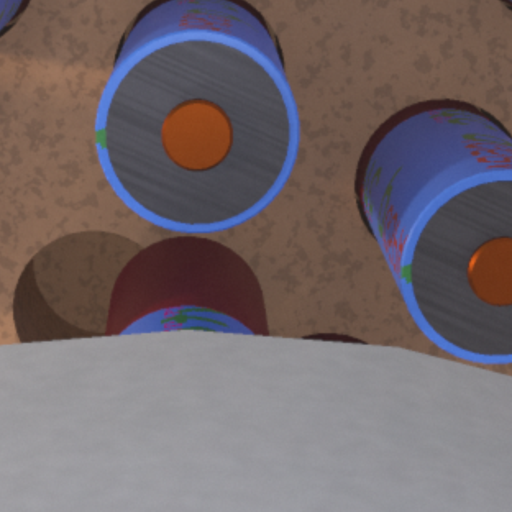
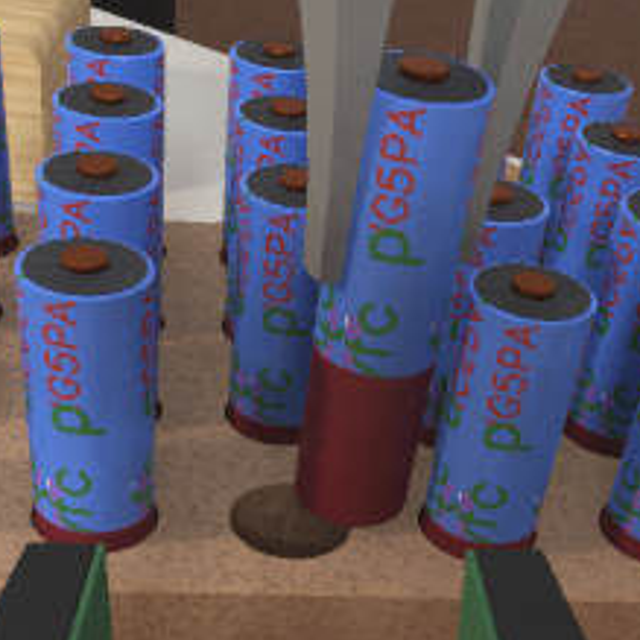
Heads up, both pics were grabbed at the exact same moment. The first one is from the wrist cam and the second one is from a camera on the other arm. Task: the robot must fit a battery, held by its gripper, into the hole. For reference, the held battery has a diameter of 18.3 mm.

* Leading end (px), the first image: (187, 310)
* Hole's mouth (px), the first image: (94, 311)
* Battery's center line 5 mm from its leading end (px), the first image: (187, 323)
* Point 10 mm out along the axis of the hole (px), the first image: (88, 334)
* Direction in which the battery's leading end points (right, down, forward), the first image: [0.00, -0.34, 0.94]
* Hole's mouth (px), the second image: (290, 520)
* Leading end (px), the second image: (349, 492)
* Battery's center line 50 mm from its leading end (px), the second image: (402, 193)
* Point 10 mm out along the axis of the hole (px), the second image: (295, 468)
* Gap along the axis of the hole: 2.0 mm
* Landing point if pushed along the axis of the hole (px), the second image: (348, 502)
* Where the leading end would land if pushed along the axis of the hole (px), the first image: (187, 306)

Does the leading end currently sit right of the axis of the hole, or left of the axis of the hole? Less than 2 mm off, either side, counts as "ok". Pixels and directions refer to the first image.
Right

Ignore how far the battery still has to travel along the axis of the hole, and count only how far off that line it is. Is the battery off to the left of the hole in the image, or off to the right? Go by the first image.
It's off to the right.

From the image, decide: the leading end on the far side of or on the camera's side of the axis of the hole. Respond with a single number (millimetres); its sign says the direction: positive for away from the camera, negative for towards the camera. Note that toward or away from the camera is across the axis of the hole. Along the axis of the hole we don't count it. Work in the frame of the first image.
-2.3

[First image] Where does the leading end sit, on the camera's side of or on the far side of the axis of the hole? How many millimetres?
Camera's side, 2.3 mm
